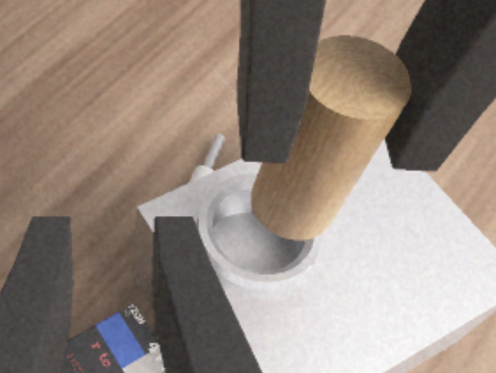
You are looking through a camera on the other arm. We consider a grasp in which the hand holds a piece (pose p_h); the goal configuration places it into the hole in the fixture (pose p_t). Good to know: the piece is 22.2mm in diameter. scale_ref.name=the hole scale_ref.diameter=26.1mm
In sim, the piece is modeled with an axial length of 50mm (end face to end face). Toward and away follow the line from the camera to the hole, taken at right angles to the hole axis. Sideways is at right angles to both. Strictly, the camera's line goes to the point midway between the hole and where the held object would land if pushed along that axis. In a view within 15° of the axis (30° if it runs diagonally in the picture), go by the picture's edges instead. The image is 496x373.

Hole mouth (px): (260, 225)
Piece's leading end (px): (292, 202)
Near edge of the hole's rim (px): (243, 263)
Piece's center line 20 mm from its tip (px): (314, 159)
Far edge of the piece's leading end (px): (305, 171)
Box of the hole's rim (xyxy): [213, 185, 307, 267]
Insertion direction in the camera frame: [-0.02, 0.52, 0.85]
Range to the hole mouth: 19.8 cm
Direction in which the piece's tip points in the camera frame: [-0.04, 0.53, 0.85]
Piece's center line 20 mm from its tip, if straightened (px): (312, 159)
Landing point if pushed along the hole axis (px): (281, 226)

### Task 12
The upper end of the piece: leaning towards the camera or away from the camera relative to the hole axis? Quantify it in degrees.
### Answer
0.9° away

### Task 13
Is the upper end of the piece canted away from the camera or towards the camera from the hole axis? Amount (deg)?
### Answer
0.9° away

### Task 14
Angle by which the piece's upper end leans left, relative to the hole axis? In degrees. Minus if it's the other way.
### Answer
-1.1
